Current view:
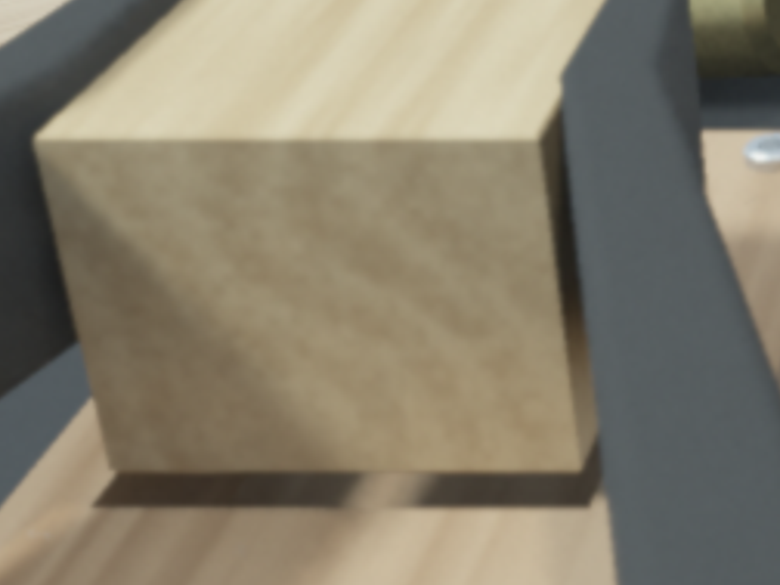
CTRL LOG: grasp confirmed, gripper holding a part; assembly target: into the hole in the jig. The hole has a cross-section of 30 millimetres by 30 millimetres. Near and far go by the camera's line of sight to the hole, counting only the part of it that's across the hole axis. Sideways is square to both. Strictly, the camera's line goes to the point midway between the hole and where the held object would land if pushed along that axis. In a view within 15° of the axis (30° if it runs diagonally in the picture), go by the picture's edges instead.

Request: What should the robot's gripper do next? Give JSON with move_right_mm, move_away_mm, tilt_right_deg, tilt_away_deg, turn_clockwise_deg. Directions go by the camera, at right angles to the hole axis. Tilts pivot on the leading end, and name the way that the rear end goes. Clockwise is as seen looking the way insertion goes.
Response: {"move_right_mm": -0.3, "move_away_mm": 0.6, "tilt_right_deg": 0, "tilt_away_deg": 0, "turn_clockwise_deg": 0}
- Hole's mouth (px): (415, 379)
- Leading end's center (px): (416, 354)
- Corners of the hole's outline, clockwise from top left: (269, 271), (686, 273), (589, 509), (89, 507)
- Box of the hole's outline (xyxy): [89, 271, 686, 509]
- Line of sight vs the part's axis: 62 degrees
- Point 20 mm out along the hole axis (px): (372, 102)
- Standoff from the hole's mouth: 2 mm
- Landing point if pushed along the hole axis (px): (421, 383)
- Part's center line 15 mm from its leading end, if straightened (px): (384, 146)
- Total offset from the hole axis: 1 mm
